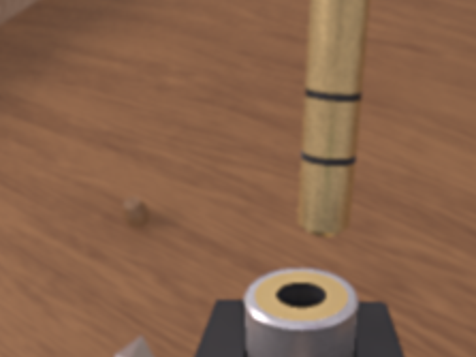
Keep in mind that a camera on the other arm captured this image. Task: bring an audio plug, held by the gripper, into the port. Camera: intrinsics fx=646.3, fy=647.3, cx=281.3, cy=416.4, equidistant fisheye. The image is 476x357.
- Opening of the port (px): (301, 295)
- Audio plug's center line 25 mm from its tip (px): (338, 23)
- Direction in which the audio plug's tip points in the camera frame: [-0.04, 0.78, 0.62]
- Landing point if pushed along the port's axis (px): (320, 303)
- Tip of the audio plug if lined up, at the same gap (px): (302, 222)

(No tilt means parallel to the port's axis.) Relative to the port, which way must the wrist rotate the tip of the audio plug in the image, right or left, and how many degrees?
Right, 2 degrees

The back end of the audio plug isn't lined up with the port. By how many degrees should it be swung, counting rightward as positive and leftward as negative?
-2°

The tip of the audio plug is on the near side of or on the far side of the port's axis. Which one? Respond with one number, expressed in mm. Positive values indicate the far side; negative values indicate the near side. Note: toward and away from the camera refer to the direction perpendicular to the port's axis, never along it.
-2.1

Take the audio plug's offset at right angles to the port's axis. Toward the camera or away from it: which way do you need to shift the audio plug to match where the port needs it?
Away

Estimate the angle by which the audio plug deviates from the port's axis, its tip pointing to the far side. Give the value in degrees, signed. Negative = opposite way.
-4

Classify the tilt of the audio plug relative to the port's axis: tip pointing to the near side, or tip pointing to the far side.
Near side

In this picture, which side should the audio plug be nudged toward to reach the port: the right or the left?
It should be nudged toward the left.

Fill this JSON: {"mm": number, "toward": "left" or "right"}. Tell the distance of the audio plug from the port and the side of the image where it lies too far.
{"mm": 2.6, "toward": "right"}
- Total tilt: 5°
